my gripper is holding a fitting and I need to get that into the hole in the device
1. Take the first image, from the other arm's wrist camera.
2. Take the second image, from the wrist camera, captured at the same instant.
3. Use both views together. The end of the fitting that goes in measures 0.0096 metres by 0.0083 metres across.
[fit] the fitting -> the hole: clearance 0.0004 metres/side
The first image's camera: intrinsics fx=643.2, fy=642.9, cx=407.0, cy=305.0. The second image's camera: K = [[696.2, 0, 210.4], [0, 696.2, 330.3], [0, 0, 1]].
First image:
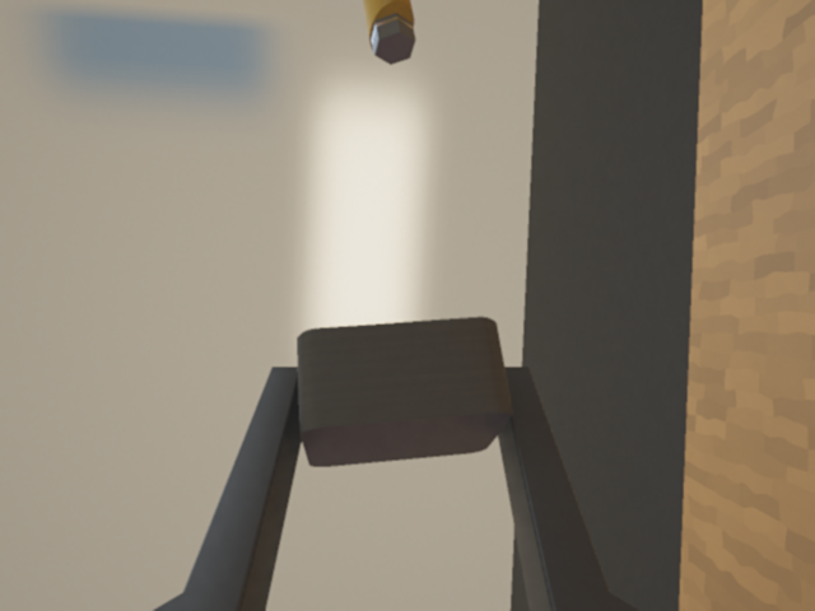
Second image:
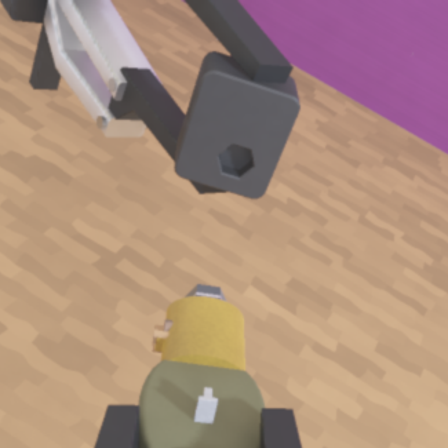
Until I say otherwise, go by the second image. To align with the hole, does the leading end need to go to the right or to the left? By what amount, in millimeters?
7.2 mm right
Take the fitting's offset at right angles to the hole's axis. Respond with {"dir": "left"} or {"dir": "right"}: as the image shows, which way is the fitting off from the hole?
{"dir": "left"}
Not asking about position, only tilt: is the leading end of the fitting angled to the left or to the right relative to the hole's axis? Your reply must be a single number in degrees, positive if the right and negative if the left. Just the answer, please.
+0.1
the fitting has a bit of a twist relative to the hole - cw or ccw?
ccw
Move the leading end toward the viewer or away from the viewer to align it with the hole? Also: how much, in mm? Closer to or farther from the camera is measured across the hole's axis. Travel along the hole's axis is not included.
1.9 mm away
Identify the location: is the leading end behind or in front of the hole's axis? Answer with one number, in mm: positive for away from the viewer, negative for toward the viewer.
-1.9
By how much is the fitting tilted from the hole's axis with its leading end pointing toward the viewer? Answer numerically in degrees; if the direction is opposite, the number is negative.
-2.4
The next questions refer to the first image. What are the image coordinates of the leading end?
(395, 49)
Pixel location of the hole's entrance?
(427, 355)
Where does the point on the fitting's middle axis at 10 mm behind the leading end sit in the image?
(388, 15)
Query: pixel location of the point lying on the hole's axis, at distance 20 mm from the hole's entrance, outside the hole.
(415, 258)
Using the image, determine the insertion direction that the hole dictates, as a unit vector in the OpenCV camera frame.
[0.11, 0.90, -0.42]
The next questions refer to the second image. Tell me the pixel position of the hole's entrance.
(236, 162)
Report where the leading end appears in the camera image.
(205, 301)
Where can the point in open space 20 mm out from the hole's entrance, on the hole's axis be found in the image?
(237, 196)
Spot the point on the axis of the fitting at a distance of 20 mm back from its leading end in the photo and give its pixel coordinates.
(203, 363)
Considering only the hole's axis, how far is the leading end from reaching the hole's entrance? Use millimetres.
67.5 mm
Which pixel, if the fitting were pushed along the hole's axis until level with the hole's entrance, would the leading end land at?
(210, 155)
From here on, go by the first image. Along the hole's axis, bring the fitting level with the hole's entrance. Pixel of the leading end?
(434, 339)
